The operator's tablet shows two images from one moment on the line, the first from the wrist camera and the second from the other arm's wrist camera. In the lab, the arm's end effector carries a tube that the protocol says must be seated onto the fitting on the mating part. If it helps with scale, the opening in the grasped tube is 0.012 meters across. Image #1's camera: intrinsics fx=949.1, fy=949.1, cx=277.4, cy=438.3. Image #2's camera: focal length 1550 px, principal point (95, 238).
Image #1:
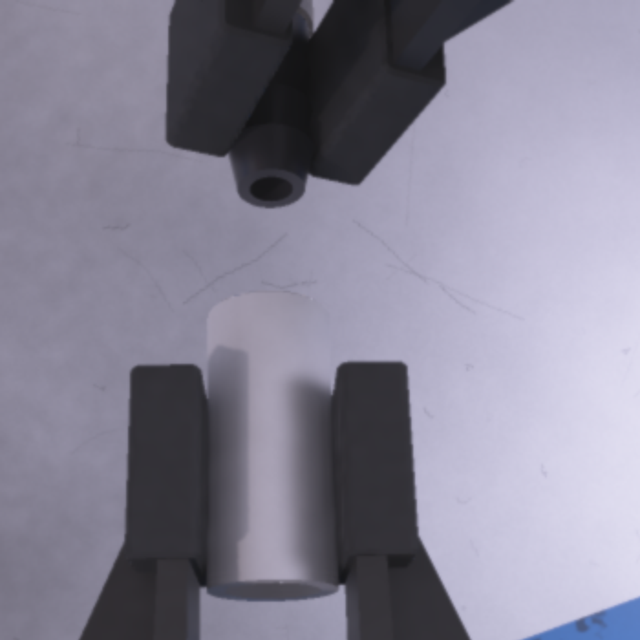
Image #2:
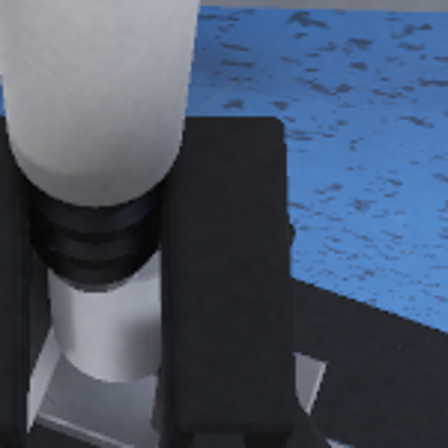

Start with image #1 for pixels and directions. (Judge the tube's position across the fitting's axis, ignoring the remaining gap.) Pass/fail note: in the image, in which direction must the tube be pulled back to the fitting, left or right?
Right

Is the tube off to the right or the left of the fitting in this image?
The left

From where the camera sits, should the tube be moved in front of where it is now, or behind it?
in front

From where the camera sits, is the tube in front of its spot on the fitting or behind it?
behind

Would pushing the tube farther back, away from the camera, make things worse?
Yes
